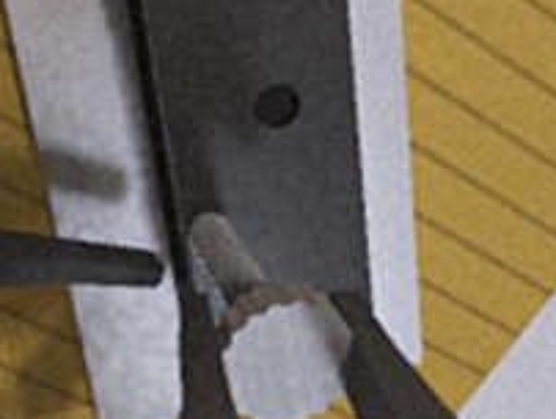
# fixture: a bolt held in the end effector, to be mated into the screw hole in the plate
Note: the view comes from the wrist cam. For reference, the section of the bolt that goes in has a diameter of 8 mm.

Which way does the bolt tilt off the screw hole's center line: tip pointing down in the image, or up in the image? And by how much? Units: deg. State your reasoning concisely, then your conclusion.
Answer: Tip at (209, 232)
30 mm back along its center line: (255, 309)
If it were straight, that would be at (254, 313)
The difference has a component of 4.9 px up in the image
At about 5.76 px/mm, that's 4.9 / 5.76 = 0.9 mm
Its rear end leans asin(0.9 / 30) = 2° that way, so its tip points down in the image
Answer: Down, 2°
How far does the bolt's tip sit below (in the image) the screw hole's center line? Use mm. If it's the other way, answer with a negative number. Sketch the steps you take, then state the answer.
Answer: Tip at (209, 232), screw hole at (277, 106)
Gap along the axis ≈ 0.3 mm
Pushed straight in, it lands at (208, 231)
Its miss has a component of 121.9 px down in the image
Scale that way ≈ 5.18 px/mm
Offset = 121.9 / 5.18 = 23.5 mm
Answer: +23.5
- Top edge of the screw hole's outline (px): (278, 83)
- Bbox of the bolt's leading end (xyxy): [188, 213, 229, 251]
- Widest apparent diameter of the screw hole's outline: 49 px
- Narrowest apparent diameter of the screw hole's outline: 44 px
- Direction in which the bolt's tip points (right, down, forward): [-0.14, -0.32, 0.94]
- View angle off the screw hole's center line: 25°
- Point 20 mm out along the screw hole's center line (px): (316, 143)
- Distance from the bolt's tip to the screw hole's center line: 26.2 mm
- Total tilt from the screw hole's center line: 2°
